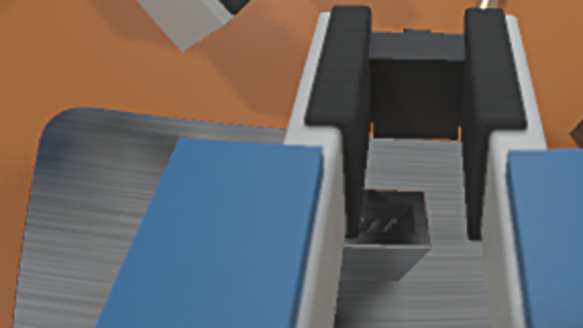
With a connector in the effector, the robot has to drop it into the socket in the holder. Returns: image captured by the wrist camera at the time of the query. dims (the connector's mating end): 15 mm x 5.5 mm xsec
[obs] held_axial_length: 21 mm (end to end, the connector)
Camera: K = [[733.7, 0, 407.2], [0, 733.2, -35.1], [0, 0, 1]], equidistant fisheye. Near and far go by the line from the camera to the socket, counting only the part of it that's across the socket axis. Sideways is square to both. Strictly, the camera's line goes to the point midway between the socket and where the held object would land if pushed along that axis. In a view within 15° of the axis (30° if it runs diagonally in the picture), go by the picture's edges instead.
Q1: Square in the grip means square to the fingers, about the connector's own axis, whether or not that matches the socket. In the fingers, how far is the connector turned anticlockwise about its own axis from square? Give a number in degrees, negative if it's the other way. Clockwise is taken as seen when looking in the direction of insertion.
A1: 0.0
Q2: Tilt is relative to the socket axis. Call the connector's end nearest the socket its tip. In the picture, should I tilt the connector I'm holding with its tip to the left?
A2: Yes
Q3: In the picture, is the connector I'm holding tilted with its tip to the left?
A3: No
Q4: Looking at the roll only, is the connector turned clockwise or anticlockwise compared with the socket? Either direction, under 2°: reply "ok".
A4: Clockwise
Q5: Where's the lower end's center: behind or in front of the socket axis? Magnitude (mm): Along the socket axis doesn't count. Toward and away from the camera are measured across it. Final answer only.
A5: Behind, 15 mm
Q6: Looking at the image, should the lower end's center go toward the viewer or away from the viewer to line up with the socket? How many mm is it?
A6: Toward, 15 mm
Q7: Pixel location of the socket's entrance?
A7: x=372, y=216
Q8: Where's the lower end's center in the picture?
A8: x=415, y=128
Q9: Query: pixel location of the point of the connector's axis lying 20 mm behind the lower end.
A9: x=417, y=49
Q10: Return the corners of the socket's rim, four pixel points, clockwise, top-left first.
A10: x=328, y=199, x=412, y=203, x=415, y=233, x=330, y=230
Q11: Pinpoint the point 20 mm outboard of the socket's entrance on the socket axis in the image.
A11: x=407, y=168
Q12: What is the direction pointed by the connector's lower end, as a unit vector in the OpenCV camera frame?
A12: [-0.01, 0.79, 0.62]
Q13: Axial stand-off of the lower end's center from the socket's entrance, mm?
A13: 8 mm
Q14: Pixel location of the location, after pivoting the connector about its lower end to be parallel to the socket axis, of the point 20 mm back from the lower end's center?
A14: x=455, y=67
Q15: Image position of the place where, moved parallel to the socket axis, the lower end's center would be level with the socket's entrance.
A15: x=401, y=150
